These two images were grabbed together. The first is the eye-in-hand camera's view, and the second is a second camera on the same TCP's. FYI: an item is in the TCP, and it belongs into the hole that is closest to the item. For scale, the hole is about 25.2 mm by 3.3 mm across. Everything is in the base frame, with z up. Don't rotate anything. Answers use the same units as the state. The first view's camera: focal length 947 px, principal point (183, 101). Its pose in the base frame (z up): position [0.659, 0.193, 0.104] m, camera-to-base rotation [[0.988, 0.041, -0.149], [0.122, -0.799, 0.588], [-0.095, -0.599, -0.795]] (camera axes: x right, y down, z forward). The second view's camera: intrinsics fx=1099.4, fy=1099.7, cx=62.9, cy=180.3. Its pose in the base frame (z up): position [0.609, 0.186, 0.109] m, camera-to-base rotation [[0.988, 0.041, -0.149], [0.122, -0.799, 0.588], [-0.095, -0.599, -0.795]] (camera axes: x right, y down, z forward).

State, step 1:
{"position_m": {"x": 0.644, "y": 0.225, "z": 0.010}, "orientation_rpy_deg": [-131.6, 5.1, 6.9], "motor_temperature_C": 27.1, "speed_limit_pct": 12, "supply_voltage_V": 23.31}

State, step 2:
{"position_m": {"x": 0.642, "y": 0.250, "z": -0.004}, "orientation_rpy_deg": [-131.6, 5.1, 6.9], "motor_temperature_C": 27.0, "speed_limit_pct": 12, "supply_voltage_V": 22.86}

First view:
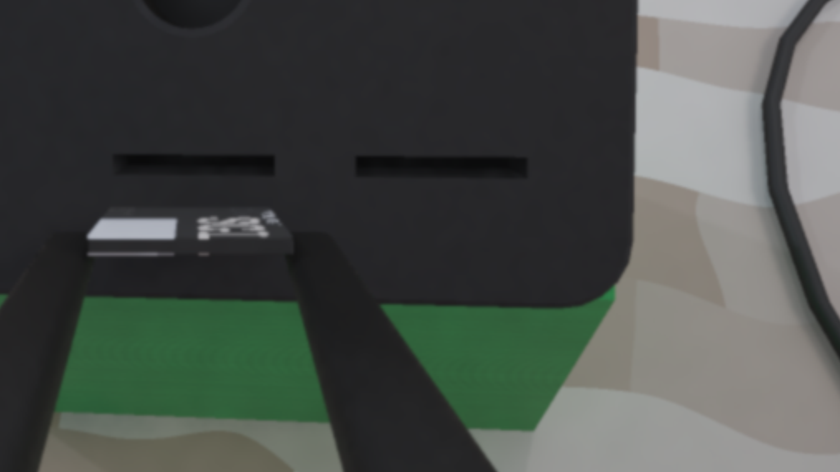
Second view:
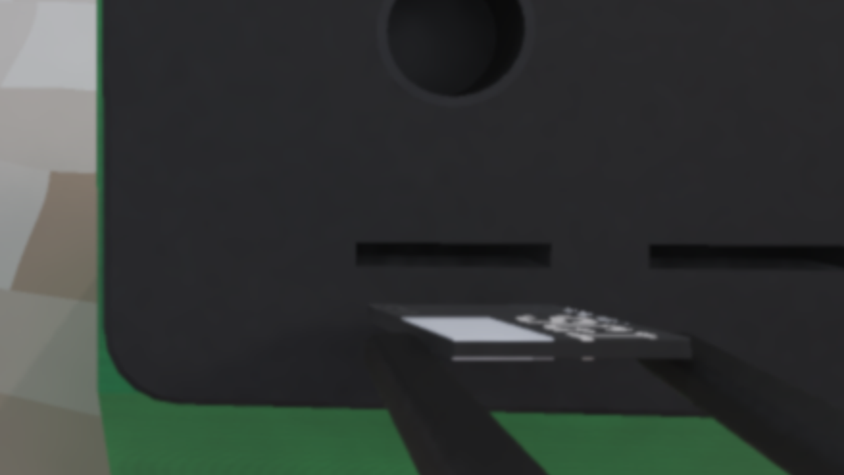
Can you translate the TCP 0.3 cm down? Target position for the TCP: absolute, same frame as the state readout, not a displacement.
{"x": 0.642, "y": 0.250, "z": -0.007}
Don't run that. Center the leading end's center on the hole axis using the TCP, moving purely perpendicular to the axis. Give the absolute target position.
{"x": 0.642, "y": 0.255, "z": 0.000}
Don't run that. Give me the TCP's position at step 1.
{"x": 0.644, "y": 0.225, "z": 0.010}
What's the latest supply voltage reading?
22.86 V
